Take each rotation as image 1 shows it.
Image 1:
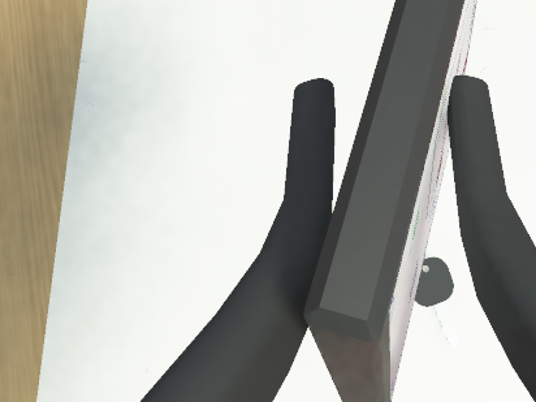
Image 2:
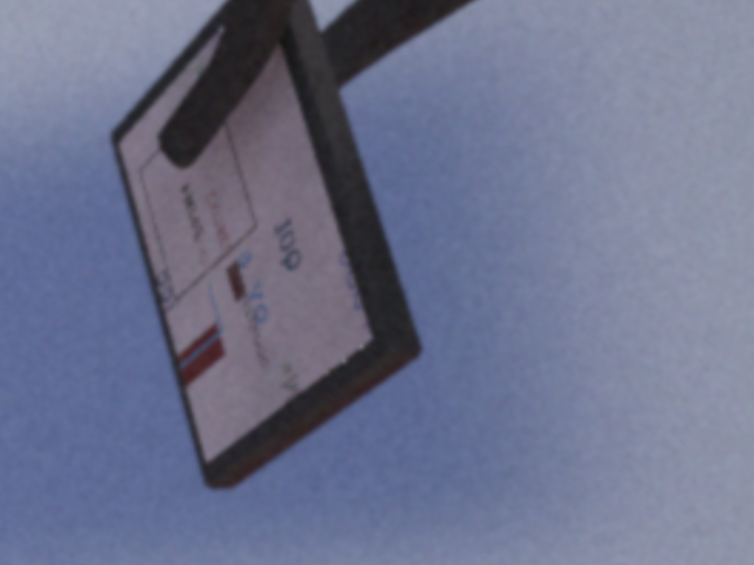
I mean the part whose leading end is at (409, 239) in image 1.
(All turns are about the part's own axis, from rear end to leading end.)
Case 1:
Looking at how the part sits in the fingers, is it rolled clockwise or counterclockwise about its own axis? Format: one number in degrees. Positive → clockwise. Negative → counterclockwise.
16
